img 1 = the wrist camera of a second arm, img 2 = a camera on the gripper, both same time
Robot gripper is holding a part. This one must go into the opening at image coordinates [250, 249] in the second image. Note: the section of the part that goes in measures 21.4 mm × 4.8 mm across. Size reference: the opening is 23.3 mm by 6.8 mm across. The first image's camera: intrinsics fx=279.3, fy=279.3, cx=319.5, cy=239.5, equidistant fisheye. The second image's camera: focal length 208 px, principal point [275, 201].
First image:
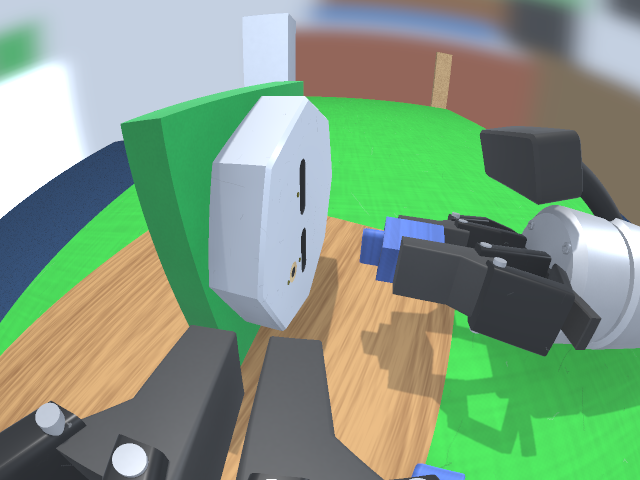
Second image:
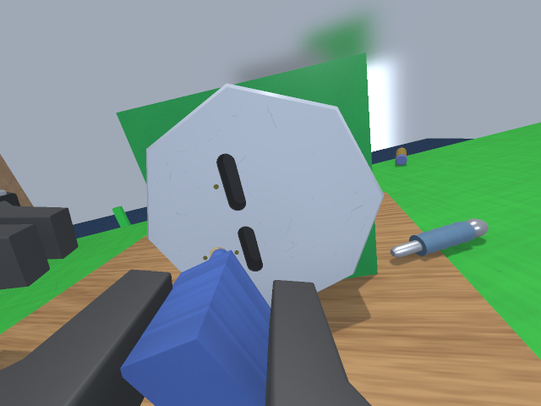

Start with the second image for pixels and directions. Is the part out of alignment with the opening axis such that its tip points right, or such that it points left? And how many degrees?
0°

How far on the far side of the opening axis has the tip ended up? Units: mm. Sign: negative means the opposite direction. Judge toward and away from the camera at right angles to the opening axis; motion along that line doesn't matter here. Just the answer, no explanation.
-6.9

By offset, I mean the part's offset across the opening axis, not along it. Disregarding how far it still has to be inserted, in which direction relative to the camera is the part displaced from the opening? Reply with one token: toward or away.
toward

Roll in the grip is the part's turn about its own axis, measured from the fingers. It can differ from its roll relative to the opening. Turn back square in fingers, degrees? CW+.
+32°

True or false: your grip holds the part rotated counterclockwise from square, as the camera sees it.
True

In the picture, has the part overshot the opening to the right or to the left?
It has overshot to the left.

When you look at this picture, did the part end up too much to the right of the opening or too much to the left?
left

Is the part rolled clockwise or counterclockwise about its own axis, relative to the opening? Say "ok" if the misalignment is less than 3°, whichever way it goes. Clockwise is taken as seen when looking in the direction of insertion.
Counterclockwise

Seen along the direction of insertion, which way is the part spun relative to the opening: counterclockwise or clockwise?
It's spun counterclockwise.
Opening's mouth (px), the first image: [303, 250]
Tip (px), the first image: [361, 246]
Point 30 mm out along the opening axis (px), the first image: [369, 262]
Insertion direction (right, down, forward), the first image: [-0.97, -0.16, 0.19]
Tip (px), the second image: [234, 273]
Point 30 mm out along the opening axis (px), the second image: [238, 302]
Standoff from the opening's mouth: 25.7 mm
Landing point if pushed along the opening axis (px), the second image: [246, 234]
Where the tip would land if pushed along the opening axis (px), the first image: [303, 236]

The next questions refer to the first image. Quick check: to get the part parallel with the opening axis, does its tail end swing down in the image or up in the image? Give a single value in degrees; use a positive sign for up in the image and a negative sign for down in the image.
0

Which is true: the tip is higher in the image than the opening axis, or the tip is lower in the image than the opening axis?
Higher

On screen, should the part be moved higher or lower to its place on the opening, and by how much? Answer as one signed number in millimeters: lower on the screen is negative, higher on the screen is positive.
-6.2 mm
